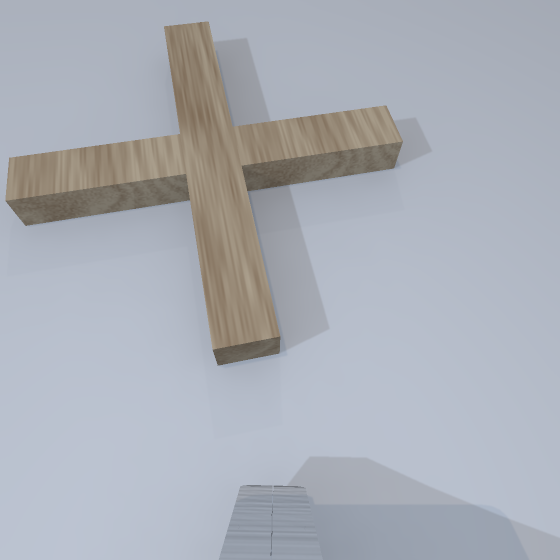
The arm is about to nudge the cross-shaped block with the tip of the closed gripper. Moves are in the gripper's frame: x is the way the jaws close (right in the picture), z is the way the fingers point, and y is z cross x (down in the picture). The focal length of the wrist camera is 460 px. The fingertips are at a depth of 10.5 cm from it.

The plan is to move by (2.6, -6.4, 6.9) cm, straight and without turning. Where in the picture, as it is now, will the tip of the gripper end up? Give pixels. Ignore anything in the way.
(362, 171)

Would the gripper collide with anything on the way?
No.
